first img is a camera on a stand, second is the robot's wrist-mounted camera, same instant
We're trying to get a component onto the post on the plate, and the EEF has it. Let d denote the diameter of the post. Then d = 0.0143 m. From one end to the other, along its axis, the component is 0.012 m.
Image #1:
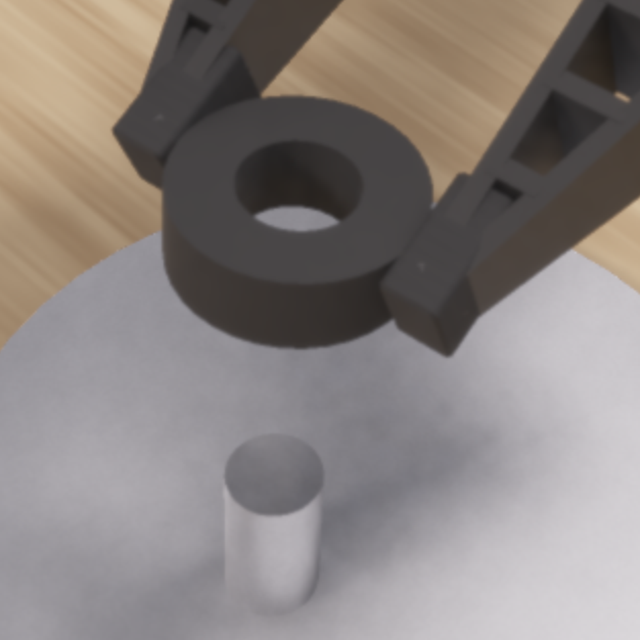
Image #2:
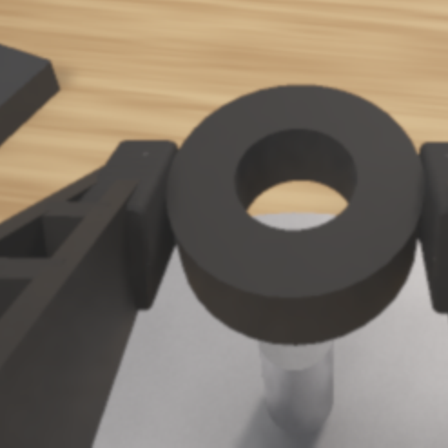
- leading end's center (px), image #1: [294, 251]
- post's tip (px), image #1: [274, 474]
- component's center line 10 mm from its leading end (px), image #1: [298, 196]
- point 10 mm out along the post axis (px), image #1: [275, 432]
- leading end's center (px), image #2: [299, 227]
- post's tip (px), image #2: [295, 331]
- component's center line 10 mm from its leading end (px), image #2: [296, 185]
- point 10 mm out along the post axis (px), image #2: [293, 302]
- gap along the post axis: 41 mm
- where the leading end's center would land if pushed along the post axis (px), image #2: [306, 366]
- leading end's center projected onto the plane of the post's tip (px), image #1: [288, 437]
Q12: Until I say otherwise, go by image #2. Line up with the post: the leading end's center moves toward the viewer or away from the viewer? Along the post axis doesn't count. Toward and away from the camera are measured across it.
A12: away
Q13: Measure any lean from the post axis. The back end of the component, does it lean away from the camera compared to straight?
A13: No
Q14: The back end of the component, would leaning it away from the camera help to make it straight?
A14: Yes
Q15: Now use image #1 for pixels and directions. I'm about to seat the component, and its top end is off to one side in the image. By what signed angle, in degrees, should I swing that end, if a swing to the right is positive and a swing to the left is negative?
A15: -2°
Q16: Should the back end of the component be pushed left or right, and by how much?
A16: Left, 2°
